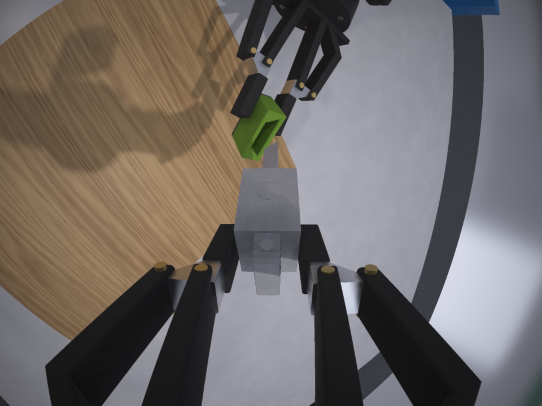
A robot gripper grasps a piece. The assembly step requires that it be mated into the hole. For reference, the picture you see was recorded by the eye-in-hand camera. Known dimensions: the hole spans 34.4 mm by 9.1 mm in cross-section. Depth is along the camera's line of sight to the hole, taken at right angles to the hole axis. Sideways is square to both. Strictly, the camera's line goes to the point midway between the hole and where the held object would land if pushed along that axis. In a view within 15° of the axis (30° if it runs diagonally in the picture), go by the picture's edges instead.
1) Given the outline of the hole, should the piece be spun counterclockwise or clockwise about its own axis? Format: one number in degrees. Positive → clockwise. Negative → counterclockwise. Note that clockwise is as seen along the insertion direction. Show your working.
Across its tip, its midline runs from (264, 162) to (277, 162)
Matched to the hole, that would run from (265, 159) to (276, 165)
So it's rolled about 31° counterclockwise
=> 31
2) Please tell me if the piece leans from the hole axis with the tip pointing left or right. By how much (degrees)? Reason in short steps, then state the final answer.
Tip at (271, 162)
50 mm back along its center line: (269, 222)
If it were straight, that would be at (304, 223)
The difference has a component of 29.4 px left
At about 1.94 px/mm, that's 29.4 / 1.94 = 15.2 mm
Its back end leans asin(15.2 / 50) = 18° that way, so its tip points right
=> right, 18 deg
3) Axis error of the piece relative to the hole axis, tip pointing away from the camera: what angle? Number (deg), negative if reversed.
13
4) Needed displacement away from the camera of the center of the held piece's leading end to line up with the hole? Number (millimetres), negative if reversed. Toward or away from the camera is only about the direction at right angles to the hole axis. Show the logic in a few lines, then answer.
Tip at (271, 162), hole at (263, 137)
Gap along the axis ≈ 31.0 mm
Pushed straight in, it lands at (256, 135)
Its miss has a component of 5.4 px closer to the camera
Scale that way ≈ 1.06 px/mm
Offset = 5.4 / 1.06 = 5.1 mm
=> 5.1
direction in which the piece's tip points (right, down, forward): [0.02, -0.71, 0.70]
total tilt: 22 deg
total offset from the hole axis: 6.3 mm
